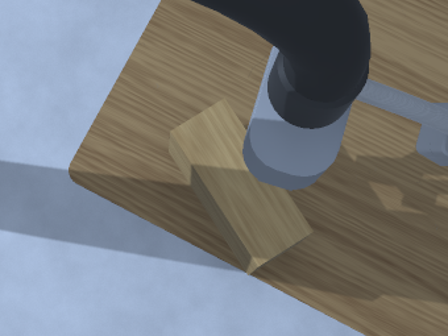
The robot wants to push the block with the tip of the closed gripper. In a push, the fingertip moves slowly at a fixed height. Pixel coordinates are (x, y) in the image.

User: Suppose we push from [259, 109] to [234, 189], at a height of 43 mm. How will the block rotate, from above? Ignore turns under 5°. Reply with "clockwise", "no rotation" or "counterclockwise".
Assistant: counterclockwise
